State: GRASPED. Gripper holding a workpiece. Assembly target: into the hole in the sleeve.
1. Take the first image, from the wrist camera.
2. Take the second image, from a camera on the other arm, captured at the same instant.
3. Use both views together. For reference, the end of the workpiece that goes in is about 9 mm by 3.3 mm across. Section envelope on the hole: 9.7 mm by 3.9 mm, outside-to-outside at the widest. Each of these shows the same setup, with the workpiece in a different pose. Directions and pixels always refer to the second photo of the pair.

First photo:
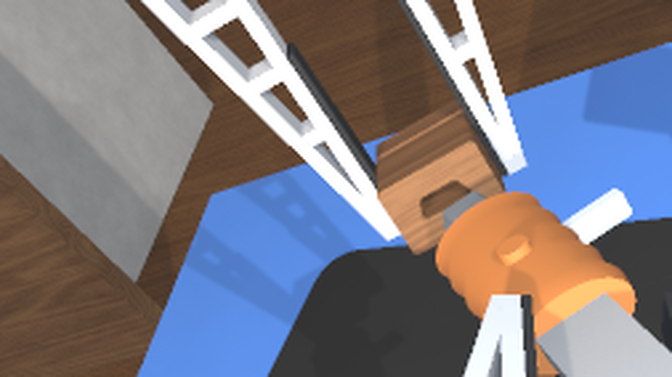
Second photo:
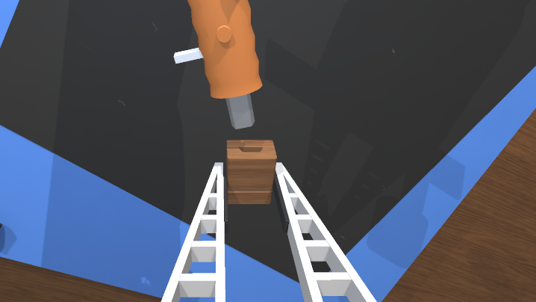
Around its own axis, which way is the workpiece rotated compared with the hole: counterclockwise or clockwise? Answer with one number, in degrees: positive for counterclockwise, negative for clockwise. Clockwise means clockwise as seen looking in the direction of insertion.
-0.1
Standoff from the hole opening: 11.7 mm

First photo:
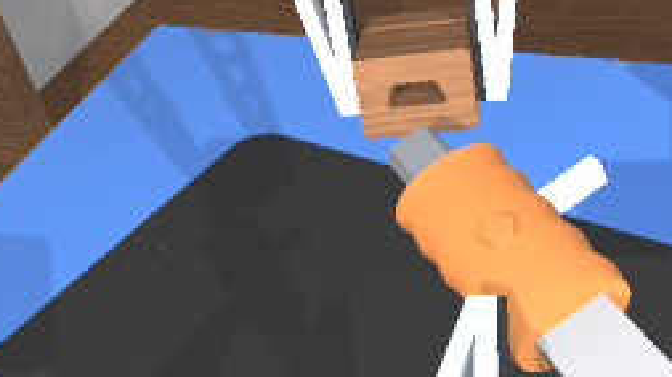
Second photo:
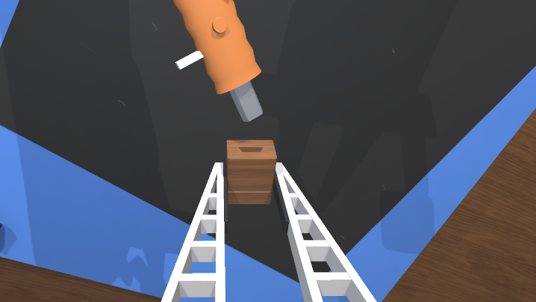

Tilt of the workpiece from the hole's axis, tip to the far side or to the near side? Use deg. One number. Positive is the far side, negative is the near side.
-7.0

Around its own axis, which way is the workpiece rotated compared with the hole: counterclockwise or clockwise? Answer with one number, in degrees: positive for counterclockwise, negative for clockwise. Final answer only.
+19.1
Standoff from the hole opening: 12.8 mm

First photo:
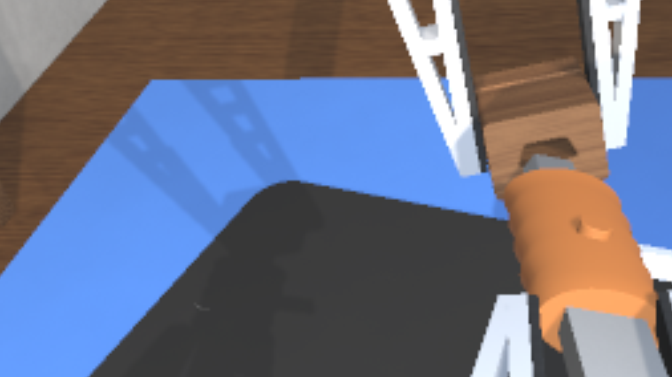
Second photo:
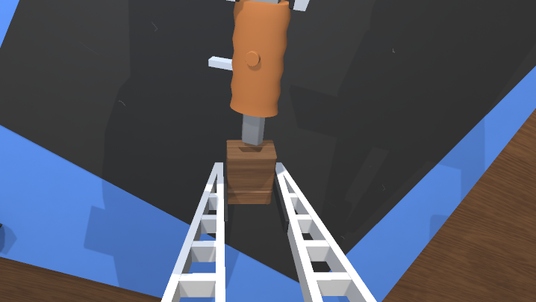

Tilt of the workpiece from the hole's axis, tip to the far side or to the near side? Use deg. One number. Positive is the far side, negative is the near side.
-0.1

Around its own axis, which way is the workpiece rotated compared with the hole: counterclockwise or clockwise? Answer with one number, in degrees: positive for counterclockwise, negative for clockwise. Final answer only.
-23.6
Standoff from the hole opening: 2.5 mm

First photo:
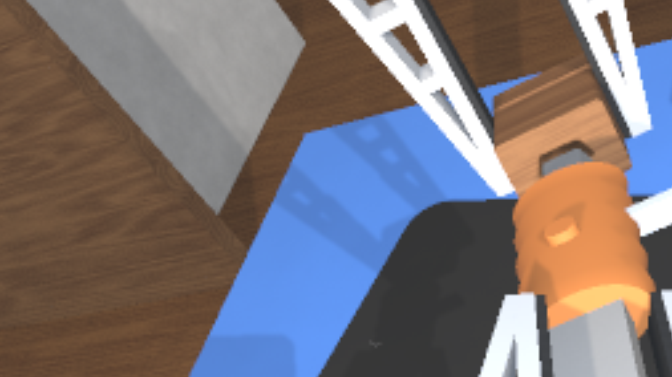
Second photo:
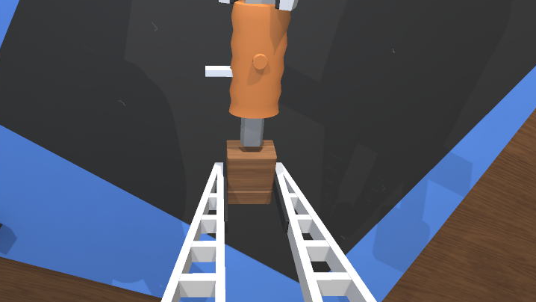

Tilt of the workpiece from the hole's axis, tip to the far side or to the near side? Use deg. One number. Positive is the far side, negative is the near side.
0.0

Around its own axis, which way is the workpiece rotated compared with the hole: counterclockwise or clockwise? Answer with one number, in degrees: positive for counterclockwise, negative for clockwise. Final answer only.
0.0
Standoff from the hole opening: 2.3 mm

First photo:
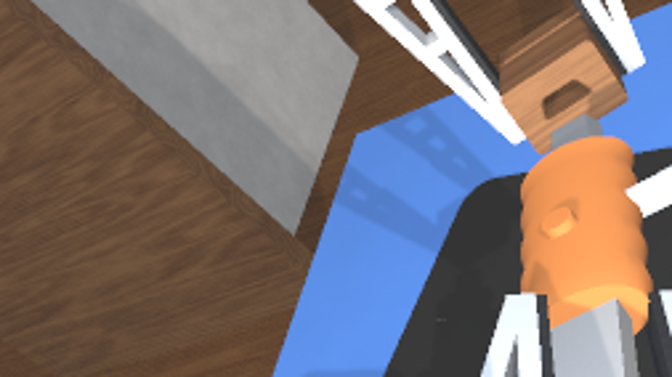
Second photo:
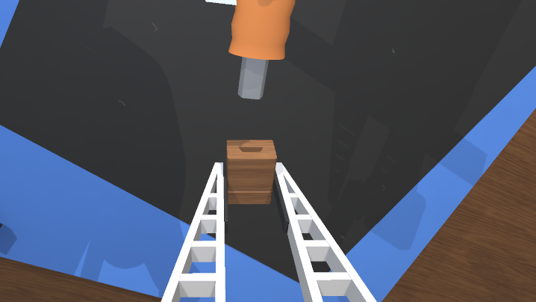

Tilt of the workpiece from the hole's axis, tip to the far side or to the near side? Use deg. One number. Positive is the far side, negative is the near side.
-5.0

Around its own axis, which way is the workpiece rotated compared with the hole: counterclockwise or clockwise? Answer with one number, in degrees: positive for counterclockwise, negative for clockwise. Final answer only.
-1.8
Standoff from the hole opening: 24.3 mm
